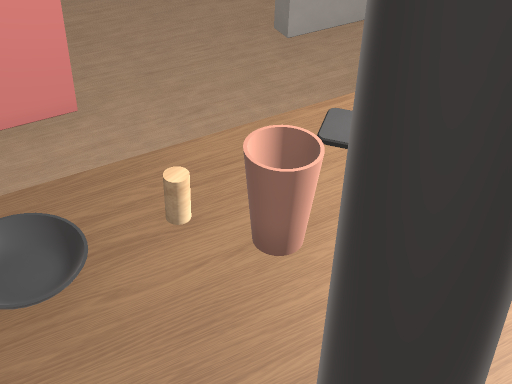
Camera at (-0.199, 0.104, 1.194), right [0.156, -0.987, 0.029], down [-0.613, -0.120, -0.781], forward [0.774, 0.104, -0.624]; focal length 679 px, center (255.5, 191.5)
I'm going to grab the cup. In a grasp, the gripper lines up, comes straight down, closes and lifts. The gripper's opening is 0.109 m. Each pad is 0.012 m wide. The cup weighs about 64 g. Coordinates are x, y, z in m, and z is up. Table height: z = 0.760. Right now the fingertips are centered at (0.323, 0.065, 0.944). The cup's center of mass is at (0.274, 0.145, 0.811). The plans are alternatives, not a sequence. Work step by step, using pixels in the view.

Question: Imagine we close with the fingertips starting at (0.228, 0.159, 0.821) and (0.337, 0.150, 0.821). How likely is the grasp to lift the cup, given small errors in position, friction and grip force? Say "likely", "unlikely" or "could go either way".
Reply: Open fingertips: (257, 218) and (285, 146)
Their height above the table: 0.061 m
Way in: clear.
The fingers overlap it by 0.043 m from their tips.
Width at the pads: 0.062 m
Once gripped, the pads press on it about 10° from head-on.
Weight: about 64 g
Center of mass: (280, 196), 0.010 m horizontally from the middle of where it's gripped
The pads can hold that.
Answer: likely

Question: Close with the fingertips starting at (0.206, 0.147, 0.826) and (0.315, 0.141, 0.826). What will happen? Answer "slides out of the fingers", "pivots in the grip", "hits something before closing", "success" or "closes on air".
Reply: Open fingertips: (269, 233) and (291, 156)
Their height above the table: 0.066 m
Way in: clear.
The fingers overlap it by 0.038 m from their tips.
Width at the pads: 0.065 m
Once gripped, the pads press on it about 10° from head-on.
Weight: about 64 g
Center of mass: (280, 196), 0.003 m horizontally from the middle of where it's gripped
The pads can hold that.
Answer: success

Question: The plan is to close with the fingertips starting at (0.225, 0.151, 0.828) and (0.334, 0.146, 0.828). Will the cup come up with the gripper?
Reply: Open fingertips: (266, 215) and (289, 143)
Their height above the table: 0.068 m
Way in: clear.
The fingers overlap it by 0.036 m from their tips.
Width at the pads: 0.065 m
Once gripped, the pads press on it about 5° from head-on.
Weight: about 64 g
Center of mass: (280, 196), 0.004 m horizontally from the middle of where it's gripped
The pads can hold that.
Answer: Yes
